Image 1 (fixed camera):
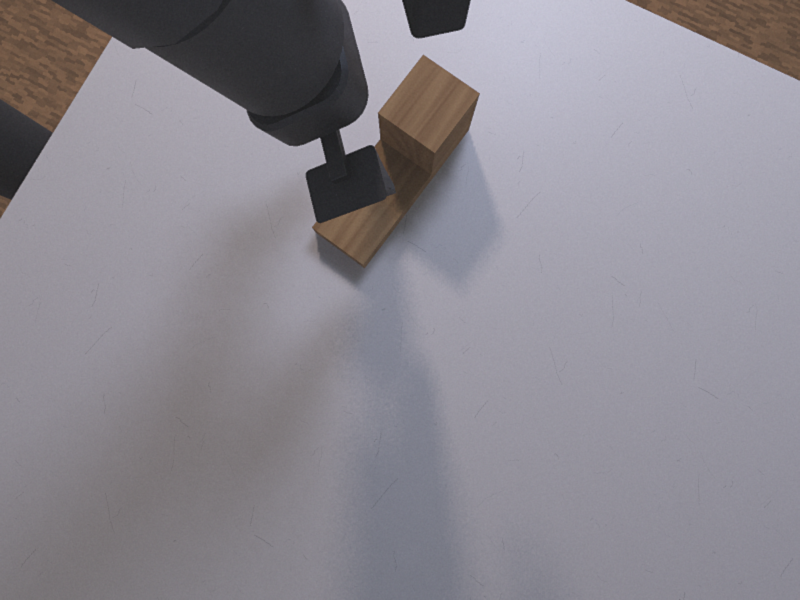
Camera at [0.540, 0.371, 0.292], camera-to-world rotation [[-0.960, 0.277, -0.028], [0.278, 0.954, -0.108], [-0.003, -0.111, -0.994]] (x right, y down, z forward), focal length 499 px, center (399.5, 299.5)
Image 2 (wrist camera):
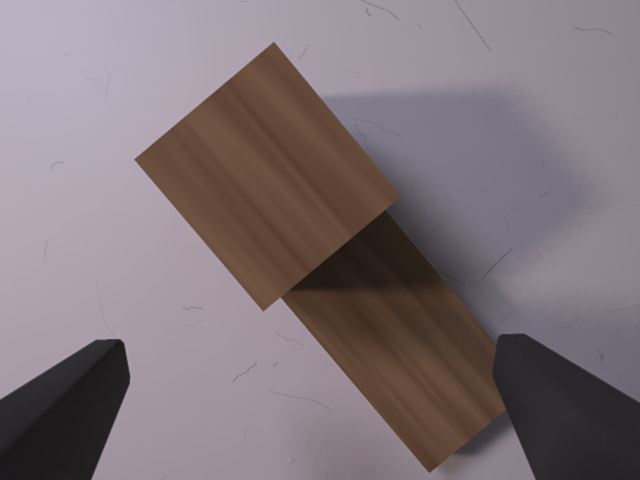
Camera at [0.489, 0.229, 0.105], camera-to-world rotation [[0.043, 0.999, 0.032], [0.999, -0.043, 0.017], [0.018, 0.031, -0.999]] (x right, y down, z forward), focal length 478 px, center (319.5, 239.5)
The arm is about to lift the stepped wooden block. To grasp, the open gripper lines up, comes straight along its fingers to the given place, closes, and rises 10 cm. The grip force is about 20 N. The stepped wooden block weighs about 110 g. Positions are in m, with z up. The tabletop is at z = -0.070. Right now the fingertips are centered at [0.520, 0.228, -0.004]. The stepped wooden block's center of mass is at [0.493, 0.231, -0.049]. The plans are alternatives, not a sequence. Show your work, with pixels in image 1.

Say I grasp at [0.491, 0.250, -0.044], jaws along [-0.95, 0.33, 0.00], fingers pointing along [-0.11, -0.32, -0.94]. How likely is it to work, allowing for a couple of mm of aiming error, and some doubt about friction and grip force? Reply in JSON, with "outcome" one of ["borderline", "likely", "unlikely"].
Open fingertips: [360, 166] and [480, 172]
Their height above the table: 0.026 m
Way in: clear.
The fingers overlap it by 0.013 m from their tips.
They meet a corner or a slope.
That's too steep for friction to hold.
Answer: {"outcome": "unlikely"}

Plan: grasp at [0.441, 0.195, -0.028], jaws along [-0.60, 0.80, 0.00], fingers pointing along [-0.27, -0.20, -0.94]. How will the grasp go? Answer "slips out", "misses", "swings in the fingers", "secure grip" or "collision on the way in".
Open fingertips: [418, 31] and [518, 100]
Their height above the table: 0.042 m
Way in: clear.
Between the pads: nothing. They close 0.006 m to the side of it.
Answer: misses

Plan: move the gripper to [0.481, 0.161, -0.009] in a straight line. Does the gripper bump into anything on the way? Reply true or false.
Path of the gripper's tip: [368, 124] to [397, 17]
Height above the table: 0.066 m to 0.061 m
Nothing is in the way.
Answer: false

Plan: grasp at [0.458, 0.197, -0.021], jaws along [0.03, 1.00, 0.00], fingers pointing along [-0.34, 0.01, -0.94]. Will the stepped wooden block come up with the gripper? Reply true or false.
Open fingertips: [430, 12] and [462, 127]
Their height above the table: 0.049 m
Way in: a finger hits the stepped wooden block at [453, 127].
Answer: false

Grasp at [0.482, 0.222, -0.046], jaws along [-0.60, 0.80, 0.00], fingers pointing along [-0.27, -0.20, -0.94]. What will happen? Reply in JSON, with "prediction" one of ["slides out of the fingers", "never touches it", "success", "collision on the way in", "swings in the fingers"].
Open fingertips: [374, 95] and [468, 164]
Their height above the table: 0.024 m
Way in: clear.
The fingers overlap it by 0.034 m from their tips.
Width at the pads: 0.045 m
Once gripped, the pads press on it head-on.
Weight: about 110 g
Center of mass: [409, 147]
The pads can hold that.
Answer: {"prediction": "success"}

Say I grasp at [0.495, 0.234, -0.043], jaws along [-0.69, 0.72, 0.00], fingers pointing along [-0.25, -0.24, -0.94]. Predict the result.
Open fingertips: [356, 120] and [460, 177]
Their height above the table: 0.027 m
Way in: clear.
The fingers overlap it by 0.026 m from their tips.
Width at the pads: 0.046 m
Once gripped, the pads press on it head-on.
Weight: about 110 g
Center of mass: [409, 147]
The pads can hold that.
Answer: It's held firmly, and lifts cleanly.
